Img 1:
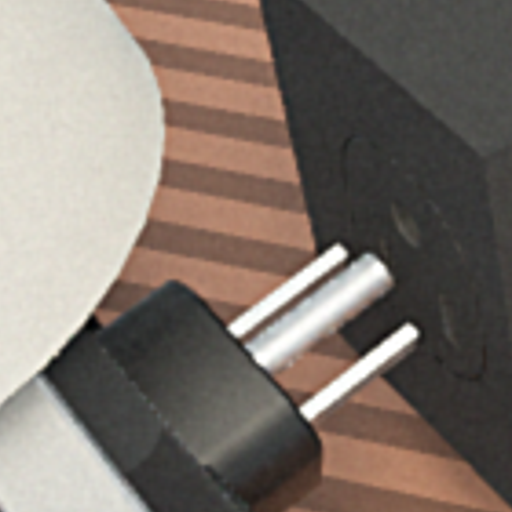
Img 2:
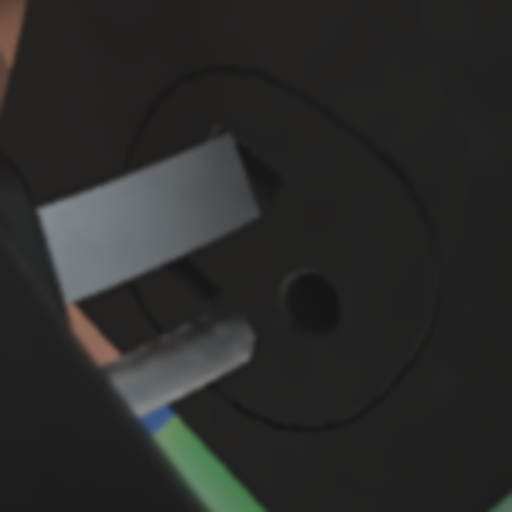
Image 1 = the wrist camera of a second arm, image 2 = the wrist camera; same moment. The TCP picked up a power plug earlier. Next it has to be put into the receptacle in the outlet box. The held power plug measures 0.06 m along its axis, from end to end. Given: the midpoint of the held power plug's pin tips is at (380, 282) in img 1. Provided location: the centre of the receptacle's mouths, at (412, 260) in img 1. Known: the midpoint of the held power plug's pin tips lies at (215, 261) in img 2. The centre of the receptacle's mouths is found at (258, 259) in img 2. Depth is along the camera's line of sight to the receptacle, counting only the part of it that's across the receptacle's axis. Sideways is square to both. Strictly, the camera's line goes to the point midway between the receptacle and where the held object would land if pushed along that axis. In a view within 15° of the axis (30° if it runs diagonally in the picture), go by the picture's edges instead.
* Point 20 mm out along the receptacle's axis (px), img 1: (260, 339)
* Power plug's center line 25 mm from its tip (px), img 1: (205, 416)
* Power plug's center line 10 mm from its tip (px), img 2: (105, 312)
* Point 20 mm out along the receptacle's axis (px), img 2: (67, 394)
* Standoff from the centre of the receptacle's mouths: 4.0 mm
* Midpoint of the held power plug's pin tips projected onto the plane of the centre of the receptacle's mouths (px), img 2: (247, 237)
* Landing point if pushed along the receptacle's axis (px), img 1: (410, 267)

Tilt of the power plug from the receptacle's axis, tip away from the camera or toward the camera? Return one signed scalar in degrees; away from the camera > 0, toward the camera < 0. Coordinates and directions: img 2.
-6.7

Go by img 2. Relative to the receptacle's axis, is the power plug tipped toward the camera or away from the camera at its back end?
Away

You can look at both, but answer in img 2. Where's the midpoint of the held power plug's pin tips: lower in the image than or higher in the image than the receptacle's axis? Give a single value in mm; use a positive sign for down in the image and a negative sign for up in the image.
-2.1

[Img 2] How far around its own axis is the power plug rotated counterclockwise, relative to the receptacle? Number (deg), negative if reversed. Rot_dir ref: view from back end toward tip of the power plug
-30.4

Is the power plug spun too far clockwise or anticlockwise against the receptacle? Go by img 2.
clockwise
